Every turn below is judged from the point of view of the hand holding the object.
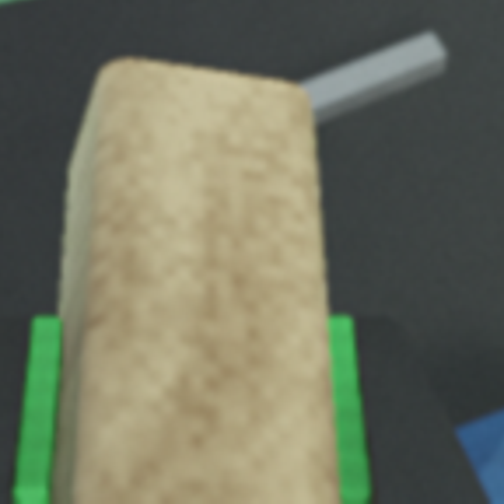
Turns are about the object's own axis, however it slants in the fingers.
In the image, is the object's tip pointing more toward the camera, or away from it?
Away
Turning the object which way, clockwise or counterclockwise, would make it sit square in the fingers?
Counterclockwise
